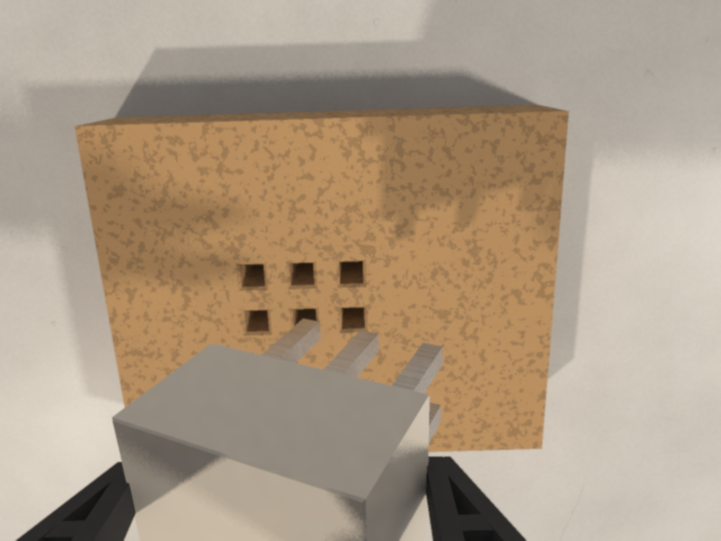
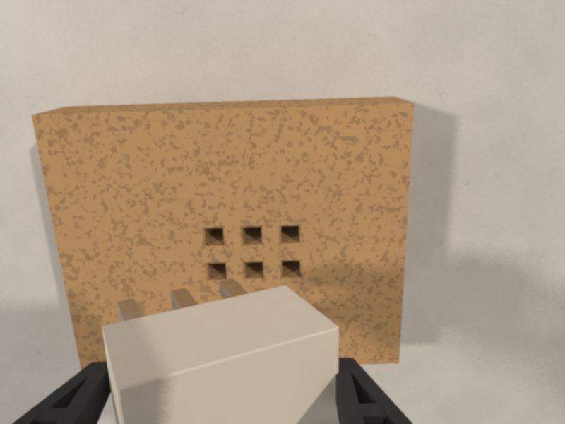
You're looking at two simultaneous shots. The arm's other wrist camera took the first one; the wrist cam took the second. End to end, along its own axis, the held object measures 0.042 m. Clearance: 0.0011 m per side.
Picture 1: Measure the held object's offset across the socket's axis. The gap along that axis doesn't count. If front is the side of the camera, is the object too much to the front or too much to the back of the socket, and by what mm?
Too much to the front, 2.1 mm.

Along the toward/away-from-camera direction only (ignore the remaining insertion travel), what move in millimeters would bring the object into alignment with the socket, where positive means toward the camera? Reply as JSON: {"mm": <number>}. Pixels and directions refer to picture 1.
{"mm": -2.1}

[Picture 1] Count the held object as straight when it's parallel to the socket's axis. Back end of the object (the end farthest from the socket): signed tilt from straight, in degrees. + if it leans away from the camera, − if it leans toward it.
8°

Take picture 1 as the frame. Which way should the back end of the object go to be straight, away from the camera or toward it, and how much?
Toward the camera, 8 degrees.

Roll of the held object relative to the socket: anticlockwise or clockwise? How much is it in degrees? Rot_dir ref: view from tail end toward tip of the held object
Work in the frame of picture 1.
clockwise, 1 deg

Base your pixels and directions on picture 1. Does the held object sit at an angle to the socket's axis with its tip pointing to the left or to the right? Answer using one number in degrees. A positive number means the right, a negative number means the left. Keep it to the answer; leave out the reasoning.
25

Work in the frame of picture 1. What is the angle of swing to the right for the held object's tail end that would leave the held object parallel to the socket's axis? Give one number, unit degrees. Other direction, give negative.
25

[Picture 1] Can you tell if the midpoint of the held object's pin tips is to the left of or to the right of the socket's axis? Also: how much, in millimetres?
right, 15.5 mm

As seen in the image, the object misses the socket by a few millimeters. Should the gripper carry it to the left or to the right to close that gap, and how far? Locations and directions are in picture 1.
To the left, 15.5 mm
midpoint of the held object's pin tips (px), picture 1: (370, 368)
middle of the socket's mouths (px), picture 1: (303, 298)
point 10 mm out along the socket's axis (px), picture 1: (299, 313)
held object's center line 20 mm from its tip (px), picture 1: (318, 432)
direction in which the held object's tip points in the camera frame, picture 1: [0.42, -0.37, 0.83]
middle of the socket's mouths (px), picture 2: (253, 254)
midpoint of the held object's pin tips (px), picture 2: (180, 319)
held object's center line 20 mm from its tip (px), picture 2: (204, 358)
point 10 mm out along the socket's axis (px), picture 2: (251, 267)
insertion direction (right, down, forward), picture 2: [-0.01, -0.32, 0.95]
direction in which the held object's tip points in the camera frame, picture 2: [-0.44, -0.21, 0.88]
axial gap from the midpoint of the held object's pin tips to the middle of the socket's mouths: 37.6 mm
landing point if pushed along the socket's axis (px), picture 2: (204, 256)
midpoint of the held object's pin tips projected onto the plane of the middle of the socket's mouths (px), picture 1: (366, 295)
